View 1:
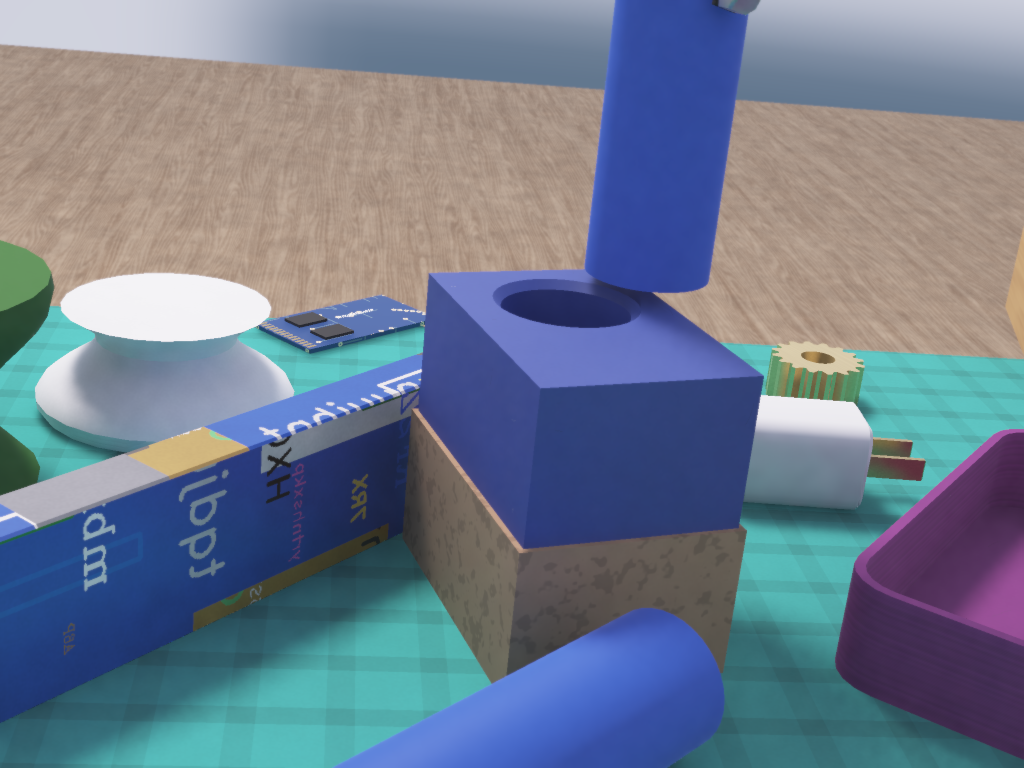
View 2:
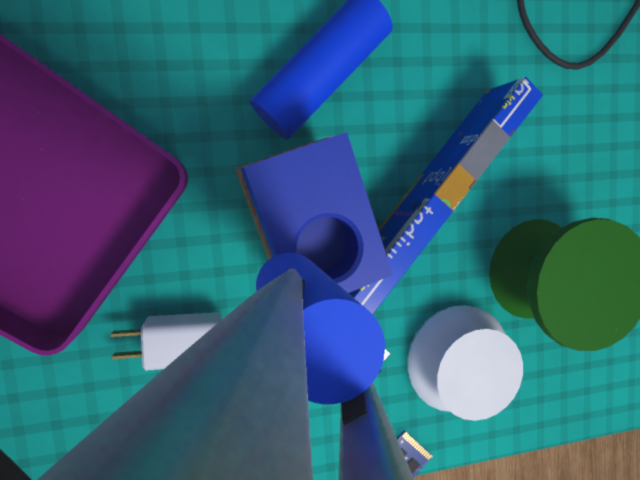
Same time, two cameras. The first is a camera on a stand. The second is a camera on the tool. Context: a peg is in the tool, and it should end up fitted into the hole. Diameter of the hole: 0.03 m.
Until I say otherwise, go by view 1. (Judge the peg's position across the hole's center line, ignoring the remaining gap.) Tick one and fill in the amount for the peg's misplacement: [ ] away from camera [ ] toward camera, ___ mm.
Away from camera, 17.6 mm
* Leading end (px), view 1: (646, 272)
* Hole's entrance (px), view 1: (566, 302)
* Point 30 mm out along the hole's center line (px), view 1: (581, 173)
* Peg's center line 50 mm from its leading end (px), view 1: (674, 60)
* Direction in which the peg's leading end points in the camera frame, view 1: [-0.09, 0.93, 0.37]
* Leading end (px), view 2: (288, 284)
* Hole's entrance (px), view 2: (328, 249)
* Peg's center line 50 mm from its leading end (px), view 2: (308, 315)
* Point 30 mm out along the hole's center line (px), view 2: (345, 259)
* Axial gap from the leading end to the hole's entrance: 3.9 mm
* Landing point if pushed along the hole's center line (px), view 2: (287, 283)
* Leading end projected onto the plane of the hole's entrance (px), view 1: (644, 288)
